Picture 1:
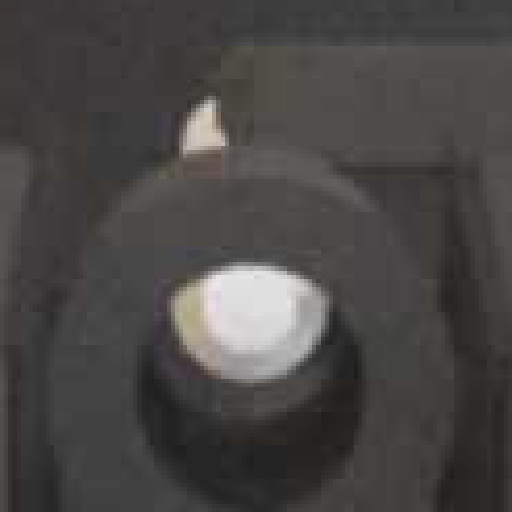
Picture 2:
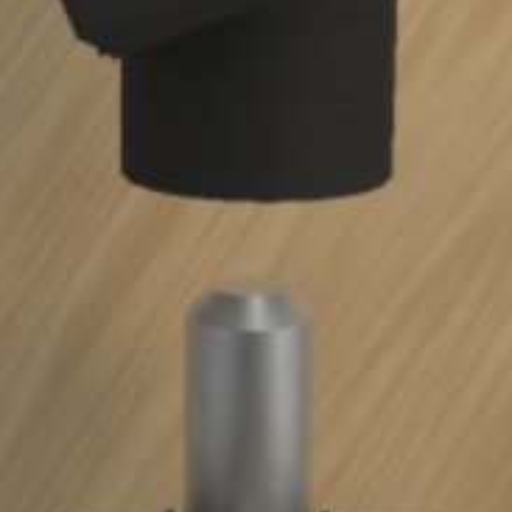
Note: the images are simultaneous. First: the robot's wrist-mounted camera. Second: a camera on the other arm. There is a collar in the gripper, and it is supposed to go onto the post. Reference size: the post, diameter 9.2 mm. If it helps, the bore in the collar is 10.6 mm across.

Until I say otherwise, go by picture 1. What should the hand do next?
It's lined up and straight, so slide it straight on.
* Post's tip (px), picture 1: (249,303)
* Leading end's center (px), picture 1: (244,319)
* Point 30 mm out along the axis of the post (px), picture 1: (260,395)
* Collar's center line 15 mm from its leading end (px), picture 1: (249,364)
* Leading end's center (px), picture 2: (255,174)
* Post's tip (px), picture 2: (251,286)
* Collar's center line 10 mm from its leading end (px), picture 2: (258,31)
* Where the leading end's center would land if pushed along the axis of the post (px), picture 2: (254,284)
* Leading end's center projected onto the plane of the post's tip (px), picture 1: (242,299)
